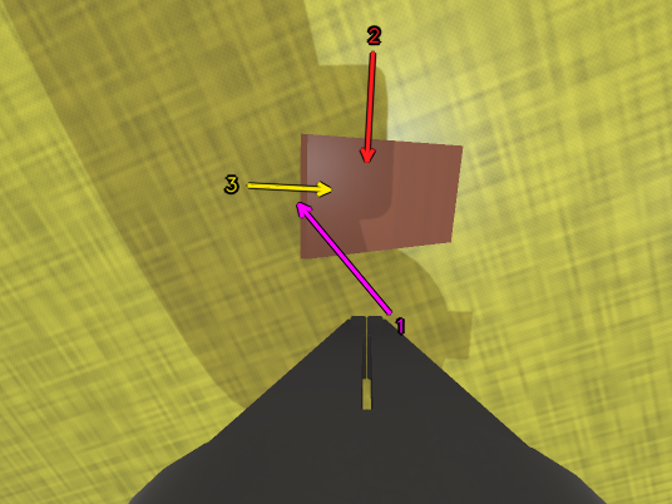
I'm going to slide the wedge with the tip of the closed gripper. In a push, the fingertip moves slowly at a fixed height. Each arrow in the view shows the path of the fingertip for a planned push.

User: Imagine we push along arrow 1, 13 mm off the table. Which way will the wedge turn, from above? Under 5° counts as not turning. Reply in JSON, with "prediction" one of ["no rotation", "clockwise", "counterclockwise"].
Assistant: {"prediction": "clockwise"}
